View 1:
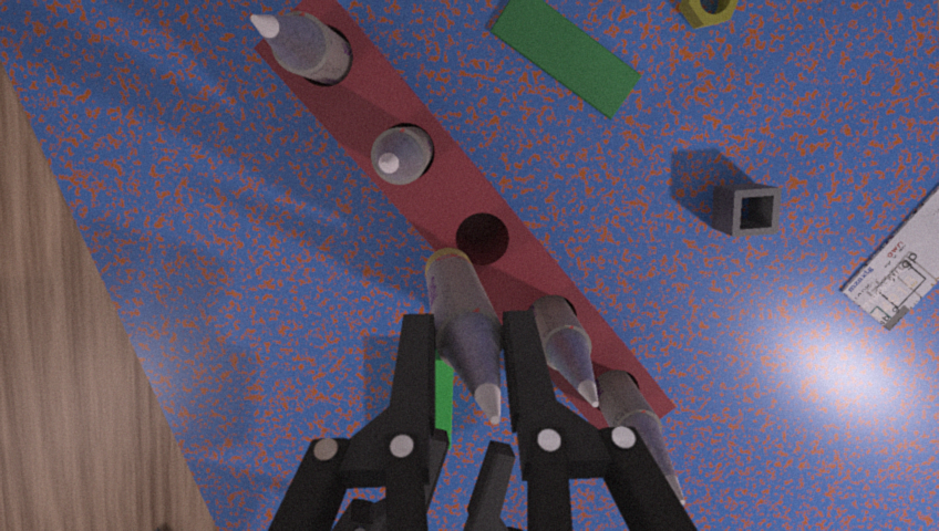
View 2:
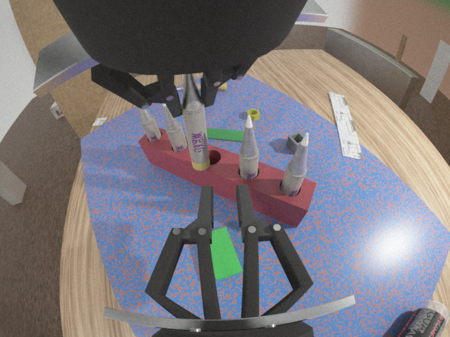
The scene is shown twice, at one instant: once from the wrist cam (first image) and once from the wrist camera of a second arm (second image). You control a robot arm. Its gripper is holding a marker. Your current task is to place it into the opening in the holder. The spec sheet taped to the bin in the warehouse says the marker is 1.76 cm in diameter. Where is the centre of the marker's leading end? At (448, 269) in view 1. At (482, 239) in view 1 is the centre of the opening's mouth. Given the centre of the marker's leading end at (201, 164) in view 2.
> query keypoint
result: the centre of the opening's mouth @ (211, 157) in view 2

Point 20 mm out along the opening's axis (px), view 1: (485, 251)
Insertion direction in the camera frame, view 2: [0.09, 0.60, 0.79]
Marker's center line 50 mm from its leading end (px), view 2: (195, 124)
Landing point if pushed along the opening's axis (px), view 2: (202, 168)

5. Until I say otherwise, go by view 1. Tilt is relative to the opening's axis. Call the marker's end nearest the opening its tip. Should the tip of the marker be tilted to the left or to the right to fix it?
The tip should be tilted to the right.

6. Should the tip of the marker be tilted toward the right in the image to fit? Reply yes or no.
yes
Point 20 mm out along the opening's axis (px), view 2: (208, 144)
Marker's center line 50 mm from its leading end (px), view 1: (462, 314)

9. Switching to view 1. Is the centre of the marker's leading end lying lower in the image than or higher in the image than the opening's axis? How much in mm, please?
Lower, 10.3 mm
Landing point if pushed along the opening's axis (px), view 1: (448, 265)

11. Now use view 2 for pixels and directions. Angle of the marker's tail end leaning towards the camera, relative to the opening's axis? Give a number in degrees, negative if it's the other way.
-0.9

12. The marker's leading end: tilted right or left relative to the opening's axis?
Left
